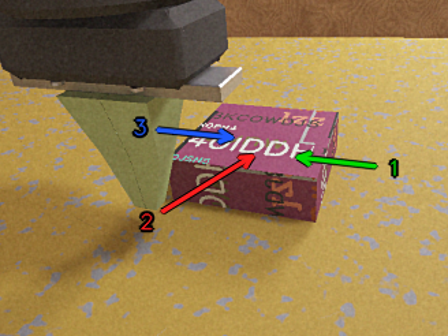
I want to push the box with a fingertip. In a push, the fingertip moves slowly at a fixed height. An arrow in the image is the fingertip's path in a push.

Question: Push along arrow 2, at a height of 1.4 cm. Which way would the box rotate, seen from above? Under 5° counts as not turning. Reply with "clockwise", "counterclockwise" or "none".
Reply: none
